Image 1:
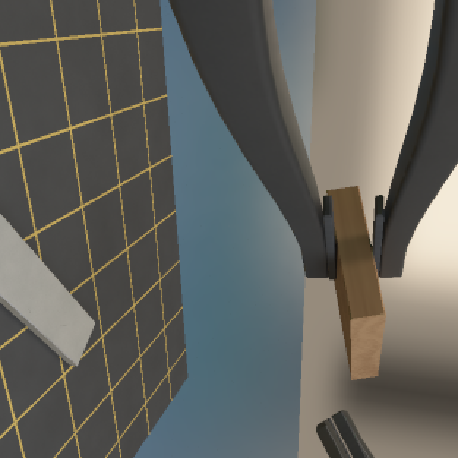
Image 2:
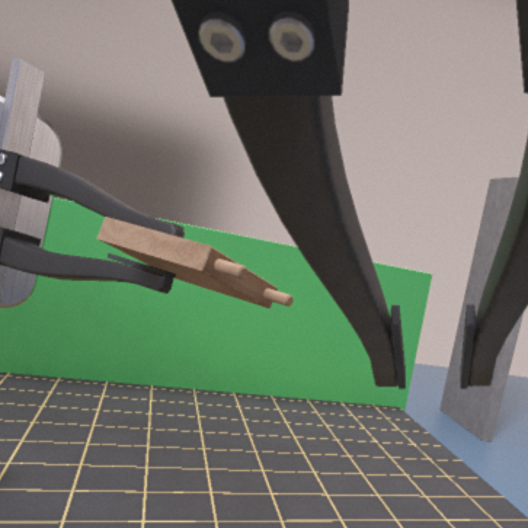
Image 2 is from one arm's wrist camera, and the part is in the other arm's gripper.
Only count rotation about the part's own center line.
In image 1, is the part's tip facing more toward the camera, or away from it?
Away

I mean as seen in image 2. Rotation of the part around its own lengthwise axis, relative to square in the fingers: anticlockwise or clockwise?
Clockwise
